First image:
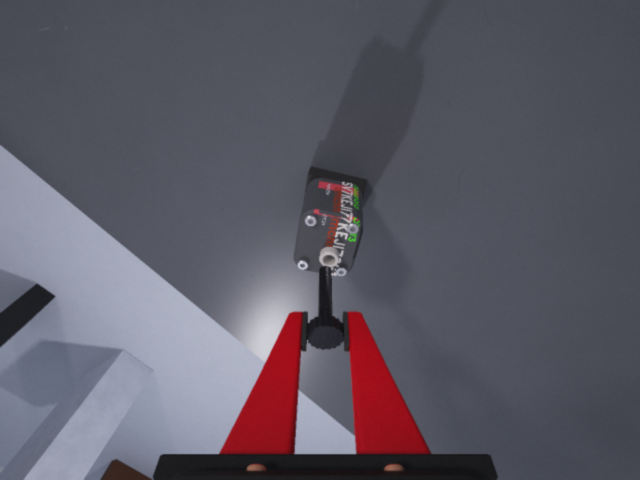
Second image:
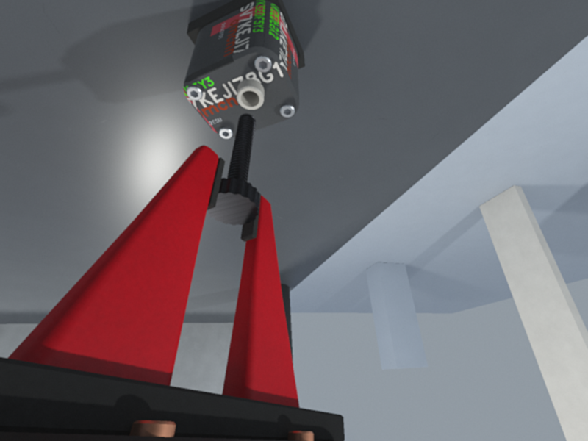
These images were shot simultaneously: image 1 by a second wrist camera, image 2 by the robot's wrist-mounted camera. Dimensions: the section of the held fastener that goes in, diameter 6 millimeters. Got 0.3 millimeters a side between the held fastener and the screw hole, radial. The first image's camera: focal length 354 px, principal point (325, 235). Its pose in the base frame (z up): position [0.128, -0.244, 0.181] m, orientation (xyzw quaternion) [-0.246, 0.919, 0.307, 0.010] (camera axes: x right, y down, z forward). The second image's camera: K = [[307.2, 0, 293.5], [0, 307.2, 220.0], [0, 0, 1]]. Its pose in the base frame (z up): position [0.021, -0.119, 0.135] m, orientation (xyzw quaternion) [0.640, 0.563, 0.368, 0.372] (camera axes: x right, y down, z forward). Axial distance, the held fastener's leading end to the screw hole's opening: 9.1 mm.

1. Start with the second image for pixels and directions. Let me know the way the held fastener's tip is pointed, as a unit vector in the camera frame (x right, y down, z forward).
[0.02, -0.81, 0.58]

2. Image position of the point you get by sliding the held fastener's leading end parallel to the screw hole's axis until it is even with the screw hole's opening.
(249, 103)

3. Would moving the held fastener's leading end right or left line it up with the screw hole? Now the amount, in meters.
0.000 m

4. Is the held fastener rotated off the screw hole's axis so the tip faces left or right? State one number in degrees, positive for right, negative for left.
2.5

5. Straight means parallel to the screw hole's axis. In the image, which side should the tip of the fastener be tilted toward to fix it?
Left

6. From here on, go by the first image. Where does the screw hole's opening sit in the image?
(329, 260)

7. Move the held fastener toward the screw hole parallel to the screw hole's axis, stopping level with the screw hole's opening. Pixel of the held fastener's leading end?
(326, 257)

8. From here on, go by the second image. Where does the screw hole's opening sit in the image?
(250, 99)

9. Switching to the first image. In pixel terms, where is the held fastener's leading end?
(325, 270)

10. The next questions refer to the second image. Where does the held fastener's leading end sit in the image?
(247, 120)

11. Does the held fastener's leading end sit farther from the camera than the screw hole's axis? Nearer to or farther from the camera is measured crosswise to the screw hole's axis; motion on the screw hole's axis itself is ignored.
yes

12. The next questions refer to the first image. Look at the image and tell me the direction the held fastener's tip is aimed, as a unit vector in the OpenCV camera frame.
[0.00, -0.59, 0.81]

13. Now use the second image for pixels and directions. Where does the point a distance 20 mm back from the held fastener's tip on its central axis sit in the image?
(240, 161)

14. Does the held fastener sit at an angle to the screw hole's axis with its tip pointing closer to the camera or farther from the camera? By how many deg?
3.0° farther

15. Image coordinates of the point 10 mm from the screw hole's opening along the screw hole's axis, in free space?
(248, 117)

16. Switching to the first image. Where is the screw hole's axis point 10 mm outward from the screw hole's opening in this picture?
(327, 273)

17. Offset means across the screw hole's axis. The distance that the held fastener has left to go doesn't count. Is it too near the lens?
Yes

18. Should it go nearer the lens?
No
